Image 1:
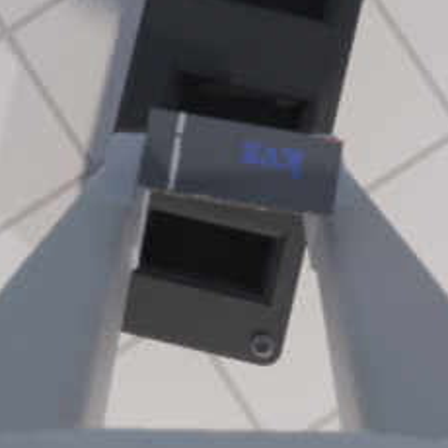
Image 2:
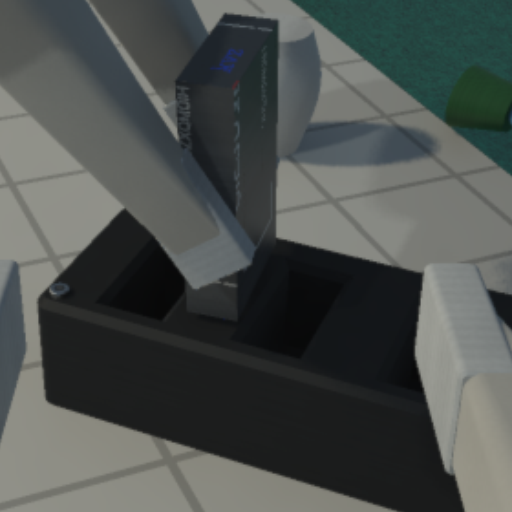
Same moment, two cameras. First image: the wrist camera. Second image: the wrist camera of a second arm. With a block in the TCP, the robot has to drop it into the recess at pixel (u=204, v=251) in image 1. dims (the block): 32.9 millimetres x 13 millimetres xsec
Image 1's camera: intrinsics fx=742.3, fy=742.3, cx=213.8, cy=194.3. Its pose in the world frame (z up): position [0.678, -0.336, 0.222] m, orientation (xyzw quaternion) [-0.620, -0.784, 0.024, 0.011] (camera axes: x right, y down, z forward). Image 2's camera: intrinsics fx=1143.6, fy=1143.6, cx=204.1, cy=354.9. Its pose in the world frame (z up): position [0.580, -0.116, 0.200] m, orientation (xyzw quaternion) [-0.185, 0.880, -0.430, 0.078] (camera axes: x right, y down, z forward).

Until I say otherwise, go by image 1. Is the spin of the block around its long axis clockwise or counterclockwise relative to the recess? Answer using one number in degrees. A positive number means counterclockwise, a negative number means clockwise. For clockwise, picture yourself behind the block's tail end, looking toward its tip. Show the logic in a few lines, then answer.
Across its tip, its midline runs from (213, 201) to (222, 150)
Matched to the recess, that would run from (211, 201) to (223, 151)
So it's rolled about 4° counterclockwise
Final answer: 4
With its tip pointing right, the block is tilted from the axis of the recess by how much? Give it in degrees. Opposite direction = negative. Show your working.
Tip at (217, 176)
50 mm back along its center line: (235, 166)
If it were straight, that would be at (215, 155)
The difference has a component of 19.8 px right
At about 5.47 px/mm, that's 19.8 / 5.47 = 3.6 mm
Its tail end leans asin(3.6 / 50) = 4° that way, so its tip points left
Final answer: -4
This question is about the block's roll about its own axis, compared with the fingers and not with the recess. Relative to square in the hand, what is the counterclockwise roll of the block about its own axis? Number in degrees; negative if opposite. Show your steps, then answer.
Across its tip, its midline runs from (213, 201) to (222, 150)
Square in the fingers, that would run from (217, 202) to (218, 150)
So it's rolled about 9° clockwise
Final answer: -9
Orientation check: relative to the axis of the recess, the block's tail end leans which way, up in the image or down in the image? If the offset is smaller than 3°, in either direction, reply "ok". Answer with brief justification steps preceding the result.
Tip at (217, 176)
50 mm back along its center line: (235, 166)
If it were straight, that would be at (215, 155)
The difference has a component of 10.9 px down in the image
At about 5.45 px/mm, that's 10.9 / 5.45 = 2.0 mm
Its tail end leans asin(2.0 / 50) = 2° that way, so its tip points up in the image
Final answer: ok
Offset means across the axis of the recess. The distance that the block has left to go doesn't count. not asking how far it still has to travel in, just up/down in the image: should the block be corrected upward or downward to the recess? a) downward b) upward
a
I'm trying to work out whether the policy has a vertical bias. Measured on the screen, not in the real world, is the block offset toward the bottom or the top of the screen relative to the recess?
Top
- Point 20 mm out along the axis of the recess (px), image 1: (201, 253)
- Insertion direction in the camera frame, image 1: [0.01, 0.05, 1.00]
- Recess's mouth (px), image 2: (162, 271)
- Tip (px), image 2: (232, 276)
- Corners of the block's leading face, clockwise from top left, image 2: (228, 235), (275, 244), (237, 321), (187, 311)
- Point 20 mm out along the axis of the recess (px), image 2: (162, 205)
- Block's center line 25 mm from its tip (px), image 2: (231, 194)
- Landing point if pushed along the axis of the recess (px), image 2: (232, 287)
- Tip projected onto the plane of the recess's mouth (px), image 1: (218, 177)
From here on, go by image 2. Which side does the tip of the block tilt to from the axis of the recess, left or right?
Right
